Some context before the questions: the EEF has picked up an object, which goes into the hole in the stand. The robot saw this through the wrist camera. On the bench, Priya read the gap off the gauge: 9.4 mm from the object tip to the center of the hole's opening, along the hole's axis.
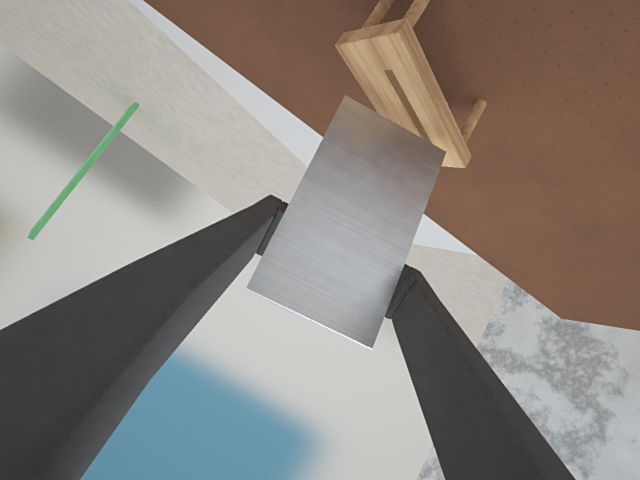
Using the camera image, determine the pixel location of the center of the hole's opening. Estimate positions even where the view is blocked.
(412, 116)

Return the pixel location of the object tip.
(395, 125)

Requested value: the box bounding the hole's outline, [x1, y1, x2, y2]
[382, 70, 436, 153]

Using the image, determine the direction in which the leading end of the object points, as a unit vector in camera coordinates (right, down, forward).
[0.40, -0.86, 0.32]

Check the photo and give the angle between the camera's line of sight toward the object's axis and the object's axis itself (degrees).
53

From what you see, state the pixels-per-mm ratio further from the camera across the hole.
1.4

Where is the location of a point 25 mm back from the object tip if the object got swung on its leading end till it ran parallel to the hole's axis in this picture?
(367, 172)

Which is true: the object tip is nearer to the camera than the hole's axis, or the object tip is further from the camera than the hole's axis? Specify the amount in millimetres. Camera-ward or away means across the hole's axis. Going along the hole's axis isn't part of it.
2 mm nearer

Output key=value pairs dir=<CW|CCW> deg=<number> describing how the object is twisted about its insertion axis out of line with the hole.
dir=CCW deg=38

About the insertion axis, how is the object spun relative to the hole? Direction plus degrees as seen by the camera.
CCW 38°

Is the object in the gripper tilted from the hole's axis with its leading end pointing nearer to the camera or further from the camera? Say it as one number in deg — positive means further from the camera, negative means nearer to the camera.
6

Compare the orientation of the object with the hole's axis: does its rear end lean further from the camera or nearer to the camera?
nearer

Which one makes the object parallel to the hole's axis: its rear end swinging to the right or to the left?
left

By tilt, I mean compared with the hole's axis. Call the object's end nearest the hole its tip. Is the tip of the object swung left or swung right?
It's swung left.

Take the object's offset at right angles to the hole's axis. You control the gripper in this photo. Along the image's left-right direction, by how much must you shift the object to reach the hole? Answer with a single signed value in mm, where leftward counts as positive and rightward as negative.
-4 mm

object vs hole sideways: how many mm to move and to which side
4 mm, right
